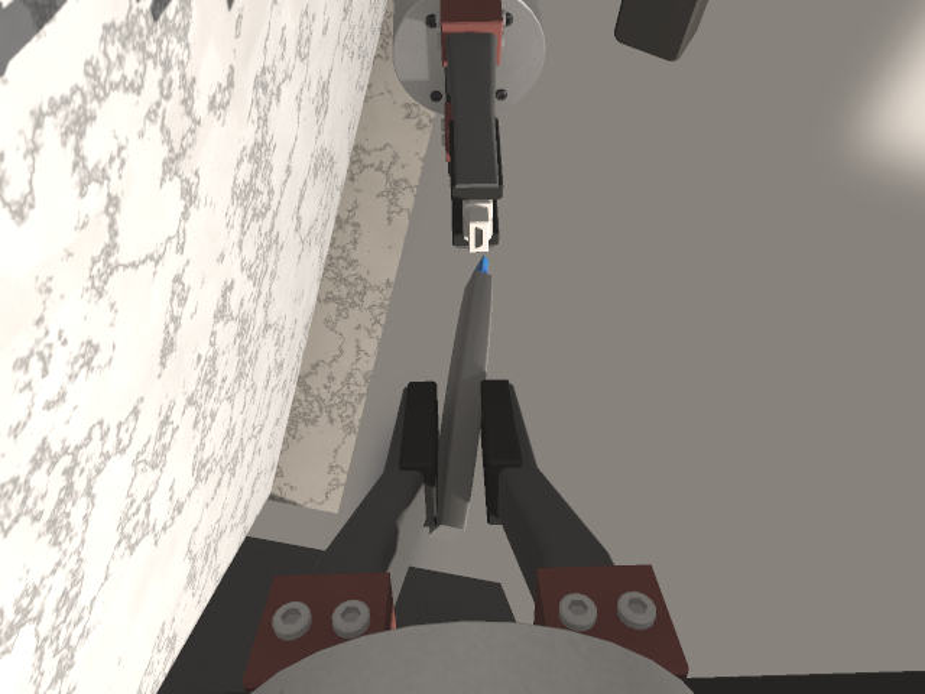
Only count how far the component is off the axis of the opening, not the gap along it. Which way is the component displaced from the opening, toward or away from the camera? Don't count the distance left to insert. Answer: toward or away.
toward

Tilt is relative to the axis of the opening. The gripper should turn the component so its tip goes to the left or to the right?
So the tip goes to the left.

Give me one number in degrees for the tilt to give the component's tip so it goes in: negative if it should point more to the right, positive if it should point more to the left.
+8°

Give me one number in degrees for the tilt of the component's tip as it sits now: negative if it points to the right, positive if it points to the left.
-8°

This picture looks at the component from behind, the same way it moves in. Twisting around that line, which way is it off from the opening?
Clockwise.

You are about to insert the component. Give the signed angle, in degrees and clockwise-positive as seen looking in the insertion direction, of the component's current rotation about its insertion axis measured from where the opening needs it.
+21°

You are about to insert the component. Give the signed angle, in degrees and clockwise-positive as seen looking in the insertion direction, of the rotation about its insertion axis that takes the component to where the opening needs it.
-21°
